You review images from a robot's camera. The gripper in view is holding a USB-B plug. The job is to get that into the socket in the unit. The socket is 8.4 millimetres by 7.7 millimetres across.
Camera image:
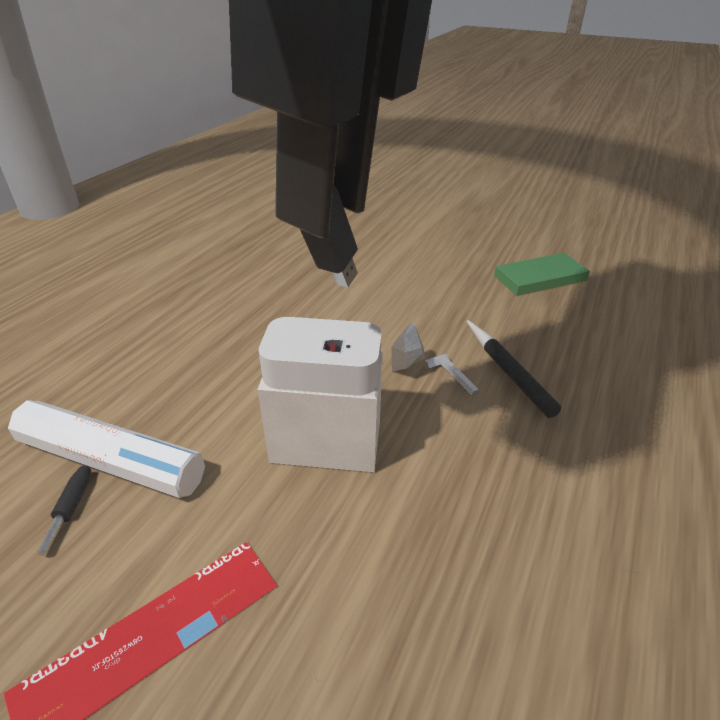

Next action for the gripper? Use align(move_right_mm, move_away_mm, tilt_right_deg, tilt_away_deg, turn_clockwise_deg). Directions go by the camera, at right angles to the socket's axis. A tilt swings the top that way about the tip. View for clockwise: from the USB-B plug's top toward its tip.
align(-5.9, -5.0, 15, 17, -25)
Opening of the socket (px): (332, 345)
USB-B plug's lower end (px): (345, 278)
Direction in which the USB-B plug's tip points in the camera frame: [0.24, 0.54, 0.81]
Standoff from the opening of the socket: 3.00 cm
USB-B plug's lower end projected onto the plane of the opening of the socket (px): (346, 338)
